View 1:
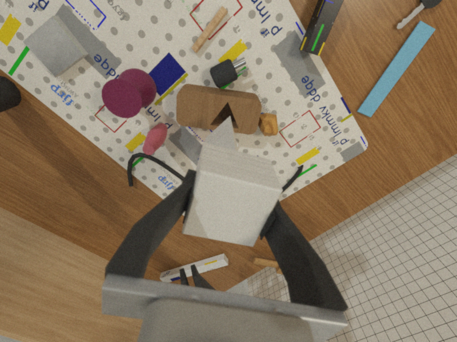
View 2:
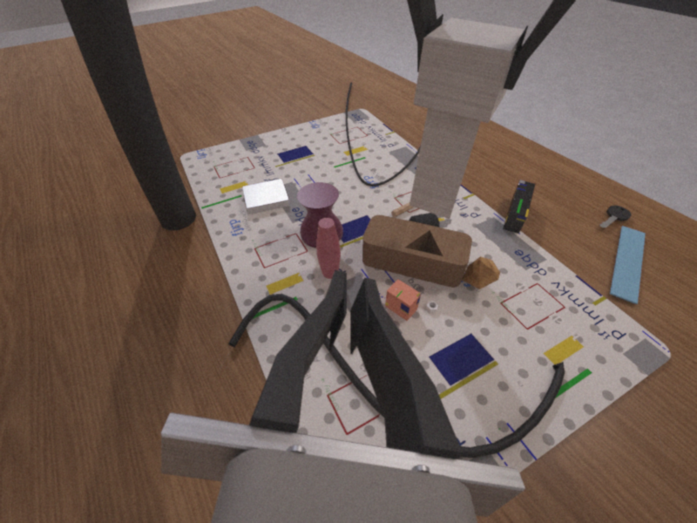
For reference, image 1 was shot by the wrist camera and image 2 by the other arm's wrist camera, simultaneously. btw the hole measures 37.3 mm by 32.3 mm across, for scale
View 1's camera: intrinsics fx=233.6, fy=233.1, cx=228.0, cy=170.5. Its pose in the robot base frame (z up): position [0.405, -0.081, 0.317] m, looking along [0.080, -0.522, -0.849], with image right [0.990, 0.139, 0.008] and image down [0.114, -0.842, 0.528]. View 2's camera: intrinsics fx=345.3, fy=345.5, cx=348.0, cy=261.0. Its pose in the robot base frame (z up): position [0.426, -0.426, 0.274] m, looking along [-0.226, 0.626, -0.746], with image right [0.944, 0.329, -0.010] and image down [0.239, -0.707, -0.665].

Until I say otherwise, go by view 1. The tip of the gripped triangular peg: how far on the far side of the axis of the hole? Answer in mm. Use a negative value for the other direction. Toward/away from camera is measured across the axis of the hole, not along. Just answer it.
0.0

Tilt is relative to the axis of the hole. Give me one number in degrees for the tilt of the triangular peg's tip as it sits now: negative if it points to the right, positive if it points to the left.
+2°

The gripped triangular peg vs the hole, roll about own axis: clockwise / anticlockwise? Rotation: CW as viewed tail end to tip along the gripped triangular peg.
clockwise

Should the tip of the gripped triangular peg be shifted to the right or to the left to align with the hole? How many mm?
right, 1.1 mm
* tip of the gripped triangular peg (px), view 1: [224, 133]
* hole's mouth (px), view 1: [225, 118]
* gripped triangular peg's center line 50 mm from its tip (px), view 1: [225, 154]
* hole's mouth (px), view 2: [425, 244]
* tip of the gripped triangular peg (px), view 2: [433, 205]
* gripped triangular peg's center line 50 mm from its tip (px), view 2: [446, 153]
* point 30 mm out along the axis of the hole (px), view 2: [430, 221]
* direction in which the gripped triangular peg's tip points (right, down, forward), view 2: [-0.02, 0.67, 0.74]
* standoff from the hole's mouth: 47.9 mm
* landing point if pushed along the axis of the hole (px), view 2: [424, 244]
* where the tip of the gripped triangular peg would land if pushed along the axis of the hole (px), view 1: [224, 118]
